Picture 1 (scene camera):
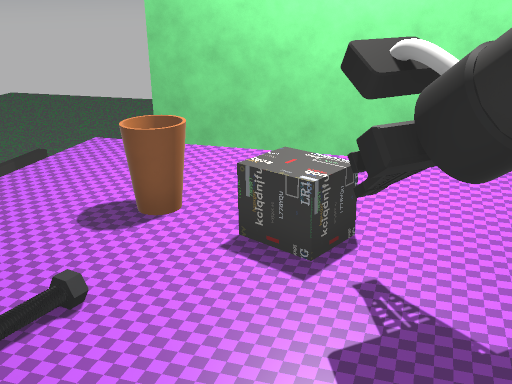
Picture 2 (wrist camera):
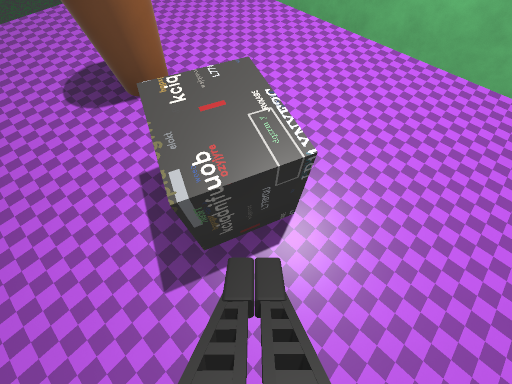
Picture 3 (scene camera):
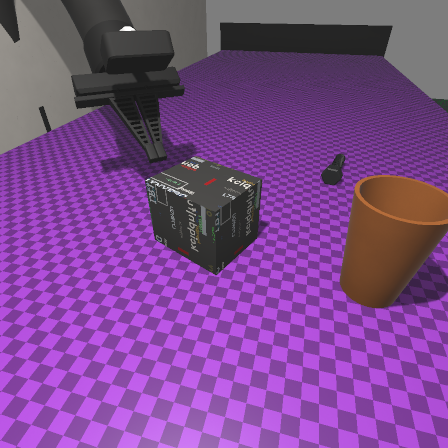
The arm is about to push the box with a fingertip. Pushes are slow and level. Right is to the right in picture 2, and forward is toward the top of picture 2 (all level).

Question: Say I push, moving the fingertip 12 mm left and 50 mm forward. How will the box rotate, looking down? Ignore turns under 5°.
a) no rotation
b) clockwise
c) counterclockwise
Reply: a

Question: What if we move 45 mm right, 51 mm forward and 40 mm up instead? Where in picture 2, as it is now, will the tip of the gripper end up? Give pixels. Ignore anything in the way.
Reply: [381, 95]

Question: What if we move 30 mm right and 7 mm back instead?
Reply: [331, 284]
